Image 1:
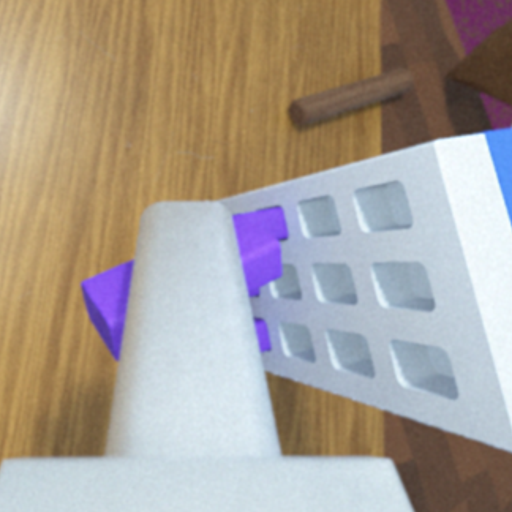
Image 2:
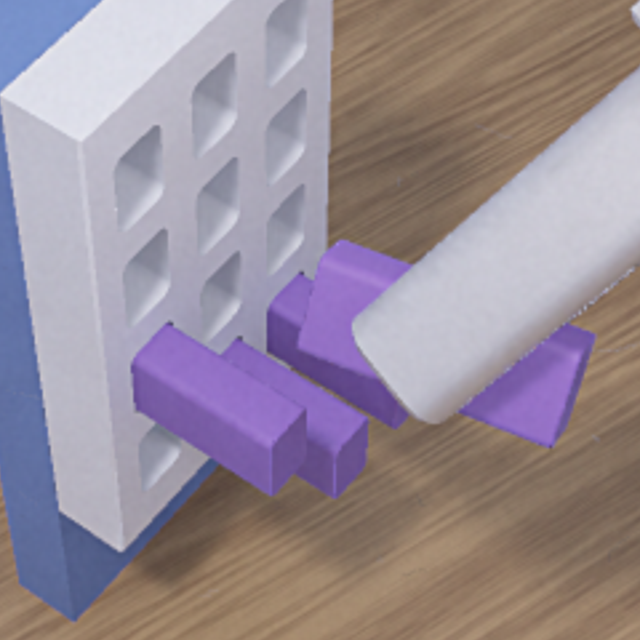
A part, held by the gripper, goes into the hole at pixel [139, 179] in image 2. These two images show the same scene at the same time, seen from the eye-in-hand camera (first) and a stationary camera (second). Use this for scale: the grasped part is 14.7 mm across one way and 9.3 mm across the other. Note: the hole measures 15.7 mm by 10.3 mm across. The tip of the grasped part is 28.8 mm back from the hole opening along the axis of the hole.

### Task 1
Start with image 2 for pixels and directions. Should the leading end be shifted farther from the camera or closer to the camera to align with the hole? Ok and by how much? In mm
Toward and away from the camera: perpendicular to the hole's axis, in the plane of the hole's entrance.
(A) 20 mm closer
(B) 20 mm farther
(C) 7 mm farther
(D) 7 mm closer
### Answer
D
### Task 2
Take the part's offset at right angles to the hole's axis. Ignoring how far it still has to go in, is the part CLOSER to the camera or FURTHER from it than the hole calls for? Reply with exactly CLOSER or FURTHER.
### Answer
FURTHER
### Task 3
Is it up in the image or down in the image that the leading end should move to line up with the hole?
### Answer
Up
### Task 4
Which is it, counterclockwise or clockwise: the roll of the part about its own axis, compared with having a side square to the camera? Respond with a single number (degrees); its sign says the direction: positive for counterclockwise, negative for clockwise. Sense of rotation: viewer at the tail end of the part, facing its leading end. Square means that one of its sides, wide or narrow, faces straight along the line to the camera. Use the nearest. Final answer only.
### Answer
24.5
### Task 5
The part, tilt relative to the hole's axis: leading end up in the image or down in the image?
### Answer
Down
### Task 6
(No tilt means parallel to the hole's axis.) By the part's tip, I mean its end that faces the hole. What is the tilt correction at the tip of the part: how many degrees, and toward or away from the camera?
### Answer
7.0° away from the camera
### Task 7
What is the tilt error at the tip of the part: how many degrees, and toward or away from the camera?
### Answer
7.0° toward the camera
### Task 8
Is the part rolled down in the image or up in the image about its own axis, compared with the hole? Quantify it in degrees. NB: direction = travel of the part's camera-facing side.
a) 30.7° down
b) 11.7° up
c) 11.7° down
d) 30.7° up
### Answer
d
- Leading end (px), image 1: (259, 244)
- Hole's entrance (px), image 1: (381, 207)
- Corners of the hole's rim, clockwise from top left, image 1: (351, 189), (402, 179), (415, 228), (361, 233)
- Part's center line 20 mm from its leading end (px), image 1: (176, 283)
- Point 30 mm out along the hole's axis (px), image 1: (267, 230)
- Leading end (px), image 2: (318, 294)
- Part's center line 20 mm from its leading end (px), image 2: (455, 346)
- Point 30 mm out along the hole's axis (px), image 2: (315, 282)
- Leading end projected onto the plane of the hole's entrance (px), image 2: (153, 197)
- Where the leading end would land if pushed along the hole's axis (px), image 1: (363, 221)
